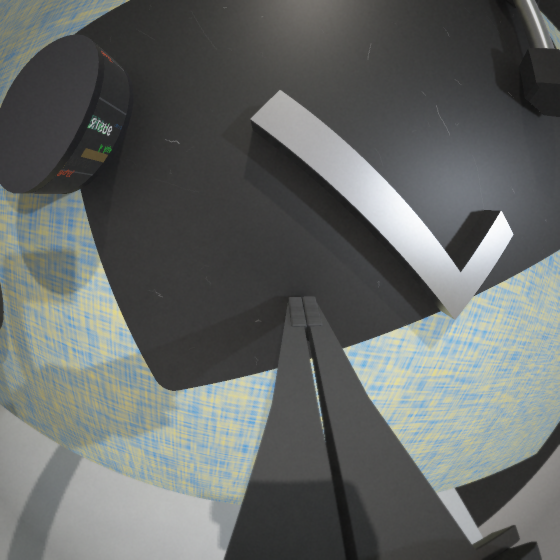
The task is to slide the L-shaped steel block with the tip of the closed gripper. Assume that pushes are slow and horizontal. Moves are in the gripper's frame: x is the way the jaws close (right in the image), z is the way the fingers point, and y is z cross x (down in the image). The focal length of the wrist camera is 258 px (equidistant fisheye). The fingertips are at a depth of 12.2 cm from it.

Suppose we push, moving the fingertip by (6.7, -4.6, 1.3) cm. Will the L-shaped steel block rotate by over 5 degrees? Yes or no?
No
